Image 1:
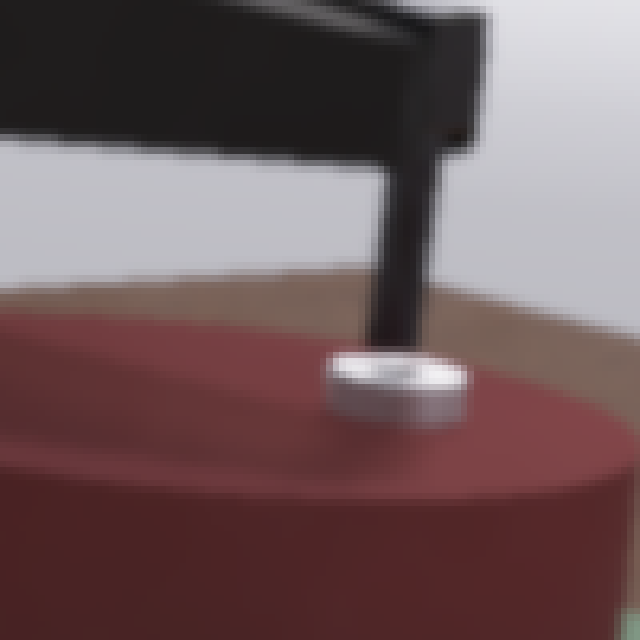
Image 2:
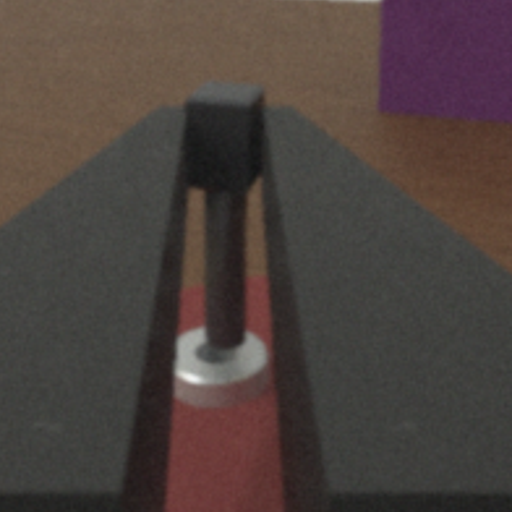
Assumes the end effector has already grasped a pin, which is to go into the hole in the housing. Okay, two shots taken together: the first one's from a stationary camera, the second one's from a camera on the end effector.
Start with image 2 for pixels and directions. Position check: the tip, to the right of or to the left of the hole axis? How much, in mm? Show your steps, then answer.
Tip at (225, 338), hole at (216, 351)
Gap along the axis ≈ 2.0 mm
Pushed straight in, it lands at (225, 352)
Its miss has a component of 9.3 px to the right
Scale that way ≈ 7.93 px/mm
Offset = 9.3 / 7.93 = 1.2 mm
Answer: Right, 1.2 mm

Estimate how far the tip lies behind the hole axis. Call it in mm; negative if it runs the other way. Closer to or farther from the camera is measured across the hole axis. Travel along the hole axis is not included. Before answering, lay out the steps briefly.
Image 2: tip at (225, 338), hole at (216, 351)
Image 1: tip at (391, 349), hole at (397, 370)
Let g be the gap along the axis, d the offset away from image 2's camera, and s the offset to the right in image 2
s ≈ 1.2 mm
In image 2 it looks 1.5 mm out along the axis: 0.84 g + 0.54 d = 1.5
In image 1 it looks -0.8 mm across the axis (right is positive): 0.91 d - 0.42 s = -0.8
Solving: g = 2.0 mm, d = -0.3 mm
Answer: -0.3

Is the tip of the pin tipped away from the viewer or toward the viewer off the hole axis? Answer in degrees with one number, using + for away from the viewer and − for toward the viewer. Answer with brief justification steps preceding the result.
Tip at (225, 338)
30 mm back along its center line: (225, 110)
If it were straight, that would be at (218, 113)
The difference has a component of 3.1 px away from the viewer
At about 2.87 px/mm, that's 3.1 / 2.87 = 1.1 mm
Its tail end leans asin(1.1 / 30) = 2° that way, so its tip points toward the viewer
Answer: -2

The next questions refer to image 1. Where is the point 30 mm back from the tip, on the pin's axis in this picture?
(430, 29)

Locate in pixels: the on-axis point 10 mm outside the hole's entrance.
(408, 263)

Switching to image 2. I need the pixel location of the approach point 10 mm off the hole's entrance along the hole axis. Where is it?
(214, 281)

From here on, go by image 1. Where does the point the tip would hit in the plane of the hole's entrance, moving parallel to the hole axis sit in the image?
(389, 371)

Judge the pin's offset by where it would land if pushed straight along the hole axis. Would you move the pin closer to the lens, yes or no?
No

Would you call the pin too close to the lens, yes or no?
Yes
